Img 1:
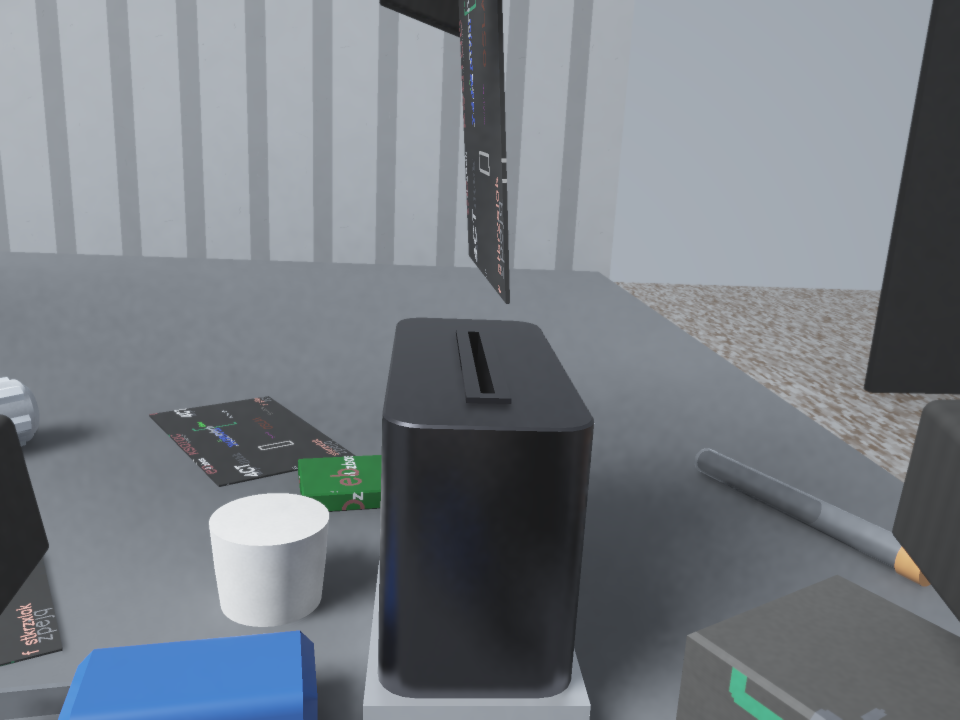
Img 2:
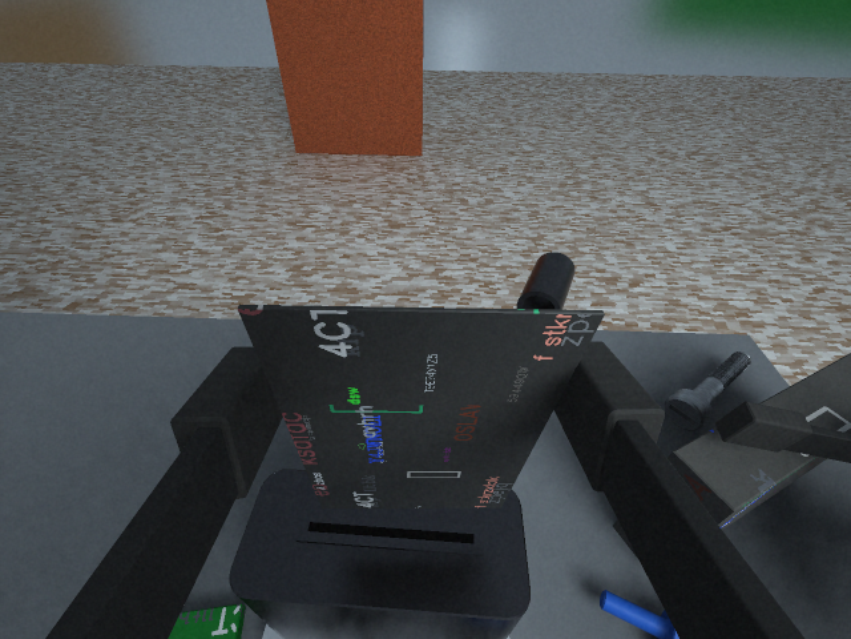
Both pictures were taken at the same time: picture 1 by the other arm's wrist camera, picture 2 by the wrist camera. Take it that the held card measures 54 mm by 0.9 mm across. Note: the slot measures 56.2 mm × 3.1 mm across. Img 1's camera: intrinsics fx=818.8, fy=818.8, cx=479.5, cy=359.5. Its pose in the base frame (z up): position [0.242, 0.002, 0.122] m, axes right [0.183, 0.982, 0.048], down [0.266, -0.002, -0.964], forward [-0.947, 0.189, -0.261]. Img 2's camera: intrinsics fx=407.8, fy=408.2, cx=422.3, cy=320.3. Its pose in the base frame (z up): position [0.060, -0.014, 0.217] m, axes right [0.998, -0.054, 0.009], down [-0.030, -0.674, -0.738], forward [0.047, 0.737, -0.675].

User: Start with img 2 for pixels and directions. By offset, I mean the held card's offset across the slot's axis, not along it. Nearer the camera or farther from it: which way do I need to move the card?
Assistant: Farther from it.
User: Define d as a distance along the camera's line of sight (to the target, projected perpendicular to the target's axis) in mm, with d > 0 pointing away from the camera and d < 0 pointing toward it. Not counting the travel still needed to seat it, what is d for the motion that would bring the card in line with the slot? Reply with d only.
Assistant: 1.2
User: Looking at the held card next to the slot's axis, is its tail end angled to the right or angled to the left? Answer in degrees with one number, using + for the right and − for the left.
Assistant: 1
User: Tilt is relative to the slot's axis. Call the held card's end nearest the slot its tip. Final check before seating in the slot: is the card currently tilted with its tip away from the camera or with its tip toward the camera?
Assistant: It is tilted with its tip 5° away from the camera.
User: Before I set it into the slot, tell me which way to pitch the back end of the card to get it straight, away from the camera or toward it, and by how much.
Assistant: Away from the camera by 5°
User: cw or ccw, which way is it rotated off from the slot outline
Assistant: ccw
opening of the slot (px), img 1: (479, 358)
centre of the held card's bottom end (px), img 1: (486, 277)
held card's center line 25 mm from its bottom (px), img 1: (482, 164)
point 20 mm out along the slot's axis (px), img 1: (483, 276)
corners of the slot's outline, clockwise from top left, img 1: (467, 331), (478, 331), (495, 393), (480, 393)
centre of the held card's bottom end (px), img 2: (412, 506)
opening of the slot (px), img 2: (390, 532)
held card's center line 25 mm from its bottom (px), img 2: (414, 474)
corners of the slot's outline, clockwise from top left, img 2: (309, 521), (473, 534), (473, 543), (307, 531)
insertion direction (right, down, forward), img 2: [-0.01, 0.74, 0.67]
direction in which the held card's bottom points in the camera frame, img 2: [-0.04, 0.67, 0.74]
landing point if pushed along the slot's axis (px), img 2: (412, 534)
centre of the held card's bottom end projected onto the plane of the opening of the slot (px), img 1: (482, 366)
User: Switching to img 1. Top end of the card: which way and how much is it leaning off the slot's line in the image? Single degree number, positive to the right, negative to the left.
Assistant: -5°
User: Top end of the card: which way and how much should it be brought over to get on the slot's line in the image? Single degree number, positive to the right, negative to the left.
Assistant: 5°
